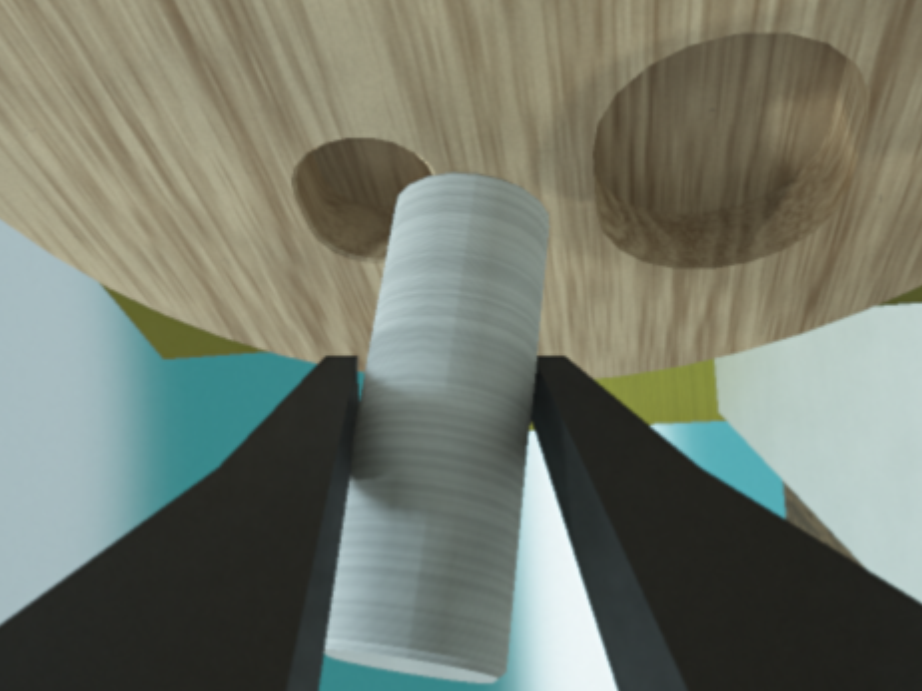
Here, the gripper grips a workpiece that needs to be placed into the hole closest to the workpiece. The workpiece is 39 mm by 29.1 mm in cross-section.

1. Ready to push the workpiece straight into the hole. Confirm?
No. Swing the workpiece's tail end 6.1° right and 9.1° to the near side, pivoting on its leading end. Twist it 11.8° counterclockwise, as seen from its tail end. Shift the workpiece 20.6 mm left and 12.9 mm to the far side. Then push it straight in.
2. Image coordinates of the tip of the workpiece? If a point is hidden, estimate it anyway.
[471, 226]
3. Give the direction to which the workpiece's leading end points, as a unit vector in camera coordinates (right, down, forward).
[0.15, -0.89, 0.44]
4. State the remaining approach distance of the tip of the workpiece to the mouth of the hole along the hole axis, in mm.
15.0 mm
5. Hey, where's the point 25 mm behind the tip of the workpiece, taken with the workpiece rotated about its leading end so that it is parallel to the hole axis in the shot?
[471, 334]
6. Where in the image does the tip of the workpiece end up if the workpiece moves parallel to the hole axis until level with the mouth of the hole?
[471, 169]
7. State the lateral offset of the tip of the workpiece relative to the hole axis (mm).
24.4
